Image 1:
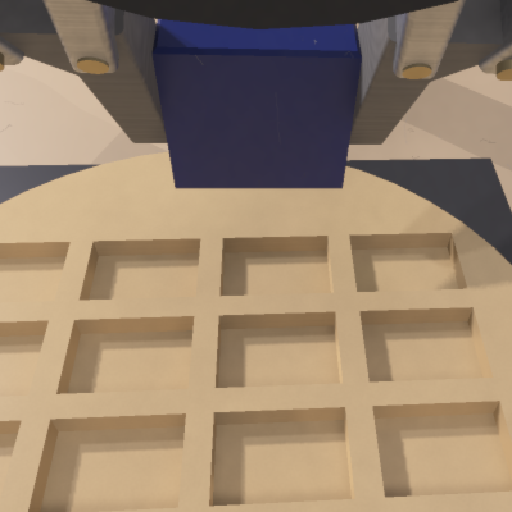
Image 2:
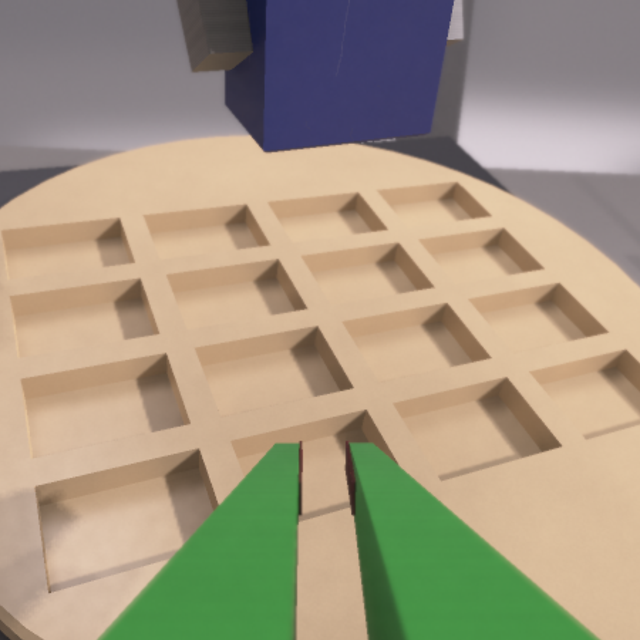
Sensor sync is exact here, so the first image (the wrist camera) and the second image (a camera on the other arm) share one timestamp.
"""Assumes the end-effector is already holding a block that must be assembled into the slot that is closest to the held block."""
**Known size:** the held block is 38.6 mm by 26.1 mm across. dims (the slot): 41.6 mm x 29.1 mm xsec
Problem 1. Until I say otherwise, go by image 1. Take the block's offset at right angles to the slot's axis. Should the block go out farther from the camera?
No
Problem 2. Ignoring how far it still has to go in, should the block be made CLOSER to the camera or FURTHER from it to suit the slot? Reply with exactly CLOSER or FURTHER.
CLOSER
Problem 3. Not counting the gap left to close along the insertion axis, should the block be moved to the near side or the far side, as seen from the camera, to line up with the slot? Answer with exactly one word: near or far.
near
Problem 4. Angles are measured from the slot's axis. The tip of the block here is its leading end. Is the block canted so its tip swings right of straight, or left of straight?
Left
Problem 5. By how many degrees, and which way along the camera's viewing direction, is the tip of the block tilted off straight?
5° away from the camera
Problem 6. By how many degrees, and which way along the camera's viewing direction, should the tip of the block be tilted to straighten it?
5° toward the camera
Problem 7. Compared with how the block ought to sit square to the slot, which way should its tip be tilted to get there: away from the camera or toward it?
Toward it
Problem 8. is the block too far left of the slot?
yes
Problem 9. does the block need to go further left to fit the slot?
no
